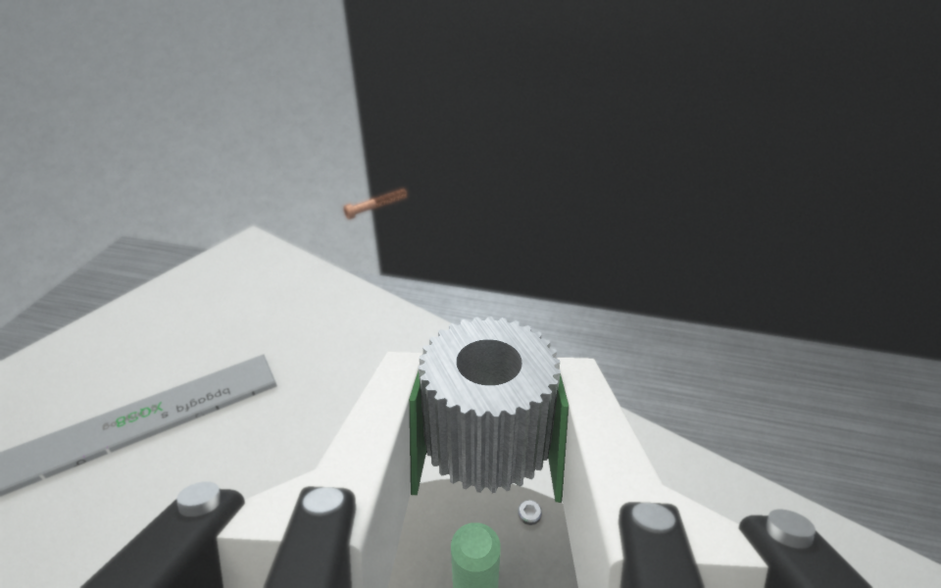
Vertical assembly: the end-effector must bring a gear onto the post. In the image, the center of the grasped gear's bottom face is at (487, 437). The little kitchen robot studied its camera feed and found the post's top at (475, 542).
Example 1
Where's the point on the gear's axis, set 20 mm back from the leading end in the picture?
(488, 367)
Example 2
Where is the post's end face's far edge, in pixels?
(476, 526)
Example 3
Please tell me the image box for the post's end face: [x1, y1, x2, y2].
[459, 526, 491, 558]
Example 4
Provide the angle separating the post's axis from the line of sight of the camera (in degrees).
26°
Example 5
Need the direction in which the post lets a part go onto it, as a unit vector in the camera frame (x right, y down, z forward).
[0.02, 0.77, 0.63]
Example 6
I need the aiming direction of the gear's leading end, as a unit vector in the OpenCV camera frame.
[0.02, 0.80, 0.60]
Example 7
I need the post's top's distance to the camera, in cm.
13.6 cm
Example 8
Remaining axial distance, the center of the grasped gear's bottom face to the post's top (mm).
28.1 mm
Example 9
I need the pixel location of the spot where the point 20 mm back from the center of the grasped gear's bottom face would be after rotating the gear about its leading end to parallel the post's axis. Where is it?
(489, 370)
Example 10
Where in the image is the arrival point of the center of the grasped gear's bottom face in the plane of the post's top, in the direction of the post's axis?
(485, 509)
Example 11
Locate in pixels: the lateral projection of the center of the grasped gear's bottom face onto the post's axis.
(476, 471)
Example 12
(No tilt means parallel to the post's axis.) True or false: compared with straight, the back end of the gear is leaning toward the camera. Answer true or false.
false
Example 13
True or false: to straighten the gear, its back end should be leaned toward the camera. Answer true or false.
true
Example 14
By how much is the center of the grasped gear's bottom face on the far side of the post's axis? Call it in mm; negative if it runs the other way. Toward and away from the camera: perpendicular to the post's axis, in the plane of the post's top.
8.0
